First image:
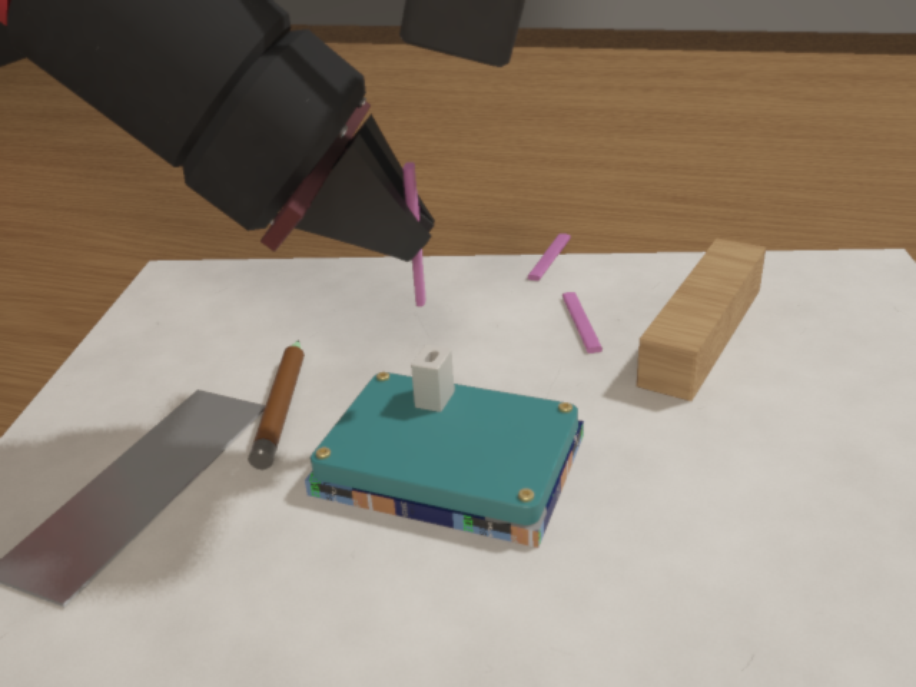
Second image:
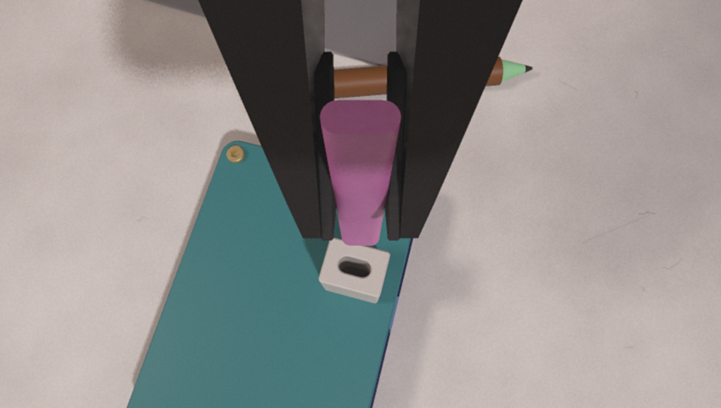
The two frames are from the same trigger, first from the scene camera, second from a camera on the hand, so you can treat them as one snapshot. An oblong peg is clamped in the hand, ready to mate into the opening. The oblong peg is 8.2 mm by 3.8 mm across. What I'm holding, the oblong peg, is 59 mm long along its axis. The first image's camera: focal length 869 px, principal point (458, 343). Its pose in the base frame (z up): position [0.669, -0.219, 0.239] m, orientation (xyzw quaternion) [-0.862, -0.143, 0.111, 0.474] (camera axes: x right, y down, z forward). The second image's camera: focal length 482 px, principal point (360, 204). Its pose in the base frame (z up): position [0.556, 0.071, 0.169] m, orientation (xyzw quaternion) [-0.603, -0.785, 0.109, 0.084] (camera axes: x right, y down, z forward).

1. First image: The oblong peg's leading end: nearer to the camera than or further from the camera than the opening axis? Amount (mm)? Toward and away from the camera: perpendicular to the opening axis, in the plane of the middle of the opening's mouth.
2.0 mm further
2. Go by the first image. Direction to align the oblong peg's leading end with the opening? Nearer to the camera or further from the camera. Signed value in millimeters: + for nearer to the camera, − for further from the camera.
2.0
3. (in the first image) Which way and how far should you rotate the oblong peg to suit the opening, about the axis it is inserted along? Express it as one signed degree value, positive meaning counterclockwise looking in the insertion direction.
-15°
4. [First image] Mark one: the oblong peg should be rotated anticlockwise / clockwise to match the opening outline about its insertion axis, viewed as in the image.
clockwise
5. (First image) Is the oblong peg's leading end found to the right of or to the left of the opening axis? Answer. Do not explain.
Left
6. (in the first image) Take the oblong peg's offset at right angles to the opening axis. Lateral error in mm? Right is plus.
-2.3 mm
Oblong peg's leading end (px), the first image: (421, 302)
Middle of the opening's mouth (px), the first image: (431, 356)
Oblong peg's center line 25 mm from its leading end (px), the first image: (416, 247)
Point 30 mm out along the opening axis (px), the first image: (426, 294)
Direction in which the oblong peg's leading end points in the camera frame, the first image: [0.06, 0.85, 0.53]
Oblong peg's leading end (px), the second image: (360, 237)
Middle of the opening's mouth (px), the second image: (354, 266)
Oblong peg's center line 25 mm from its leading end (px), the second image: (360, 206)
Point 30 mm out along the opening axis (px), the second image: (352, 245)
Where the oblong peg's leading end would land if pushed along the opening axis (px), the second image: (360, 256)
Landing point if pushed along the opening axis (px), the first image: (425, 354)
